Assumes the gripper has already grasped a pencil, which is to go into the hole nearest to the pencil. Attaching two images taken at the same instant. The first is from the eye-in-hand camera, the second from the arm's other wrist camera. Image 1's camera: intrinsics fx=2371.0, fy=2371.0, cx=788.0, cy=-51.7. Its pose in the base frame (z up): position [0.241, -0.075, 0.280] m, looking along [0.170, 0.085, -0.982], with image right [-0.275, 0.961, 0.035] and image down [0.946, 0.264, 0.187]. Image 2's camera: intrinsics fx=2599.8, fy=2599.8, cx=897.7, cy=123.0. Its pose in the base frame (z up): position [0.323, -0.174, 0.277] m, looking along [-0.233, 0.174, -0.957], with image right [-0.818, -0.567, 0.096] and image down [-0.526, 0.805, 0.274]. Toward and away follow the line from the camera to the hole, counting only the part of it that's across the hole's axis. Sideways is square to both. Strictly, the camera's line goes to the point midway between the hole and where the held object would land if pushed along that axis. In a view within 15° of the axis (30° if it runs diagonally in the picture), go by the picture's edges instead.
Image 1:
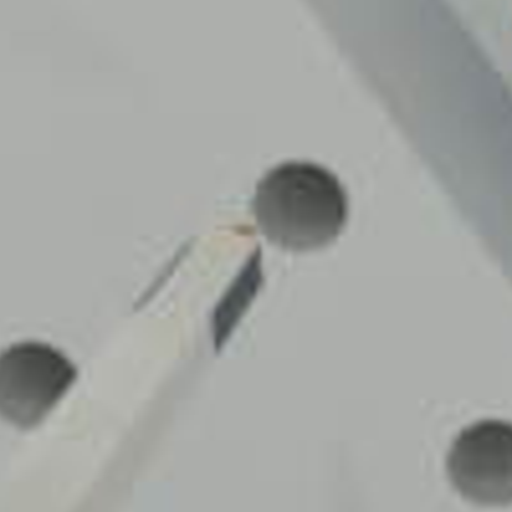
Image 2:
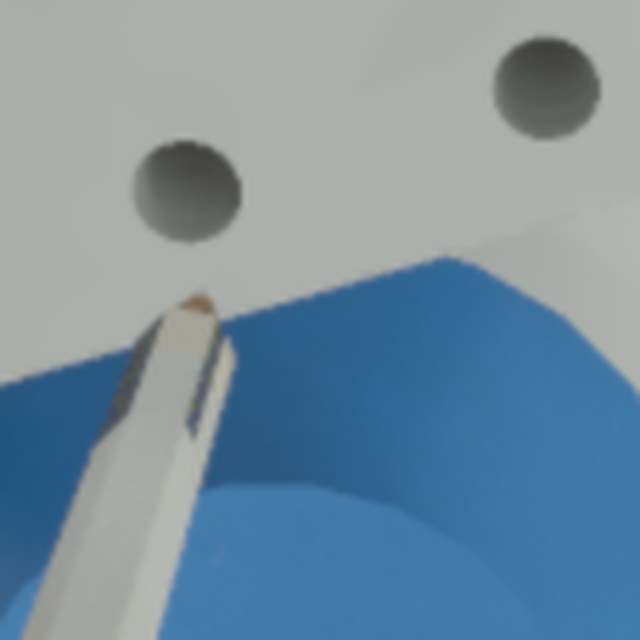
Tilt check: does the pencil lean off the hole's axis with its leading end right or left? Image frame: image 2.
left
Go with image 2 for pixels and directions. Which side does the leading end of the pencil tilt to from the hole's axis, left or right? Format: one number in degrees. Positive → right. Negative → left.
-3
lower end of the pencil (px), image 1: x=250, y=227
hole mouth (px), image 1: x=300, y=207
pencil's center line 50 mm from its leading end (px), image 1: x=112, y=419
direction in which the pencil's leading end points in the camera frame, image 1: [-0.04, -0.14, 0.99]
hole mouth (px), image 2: x=186, y=192
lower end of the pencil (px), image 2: x=204, y=293
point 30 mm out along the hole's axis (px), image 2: x=121, y=309
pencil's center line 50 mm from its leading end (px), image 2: x=109, y=580
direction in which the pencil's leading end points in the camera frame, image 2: [-0.14, -0.29, 0.95]
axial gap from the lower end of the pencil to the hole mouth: 22.9 mm
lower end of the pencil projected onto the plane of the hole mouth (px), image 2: x=246, y=205
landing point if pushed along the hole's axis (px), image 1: x=294, y=156
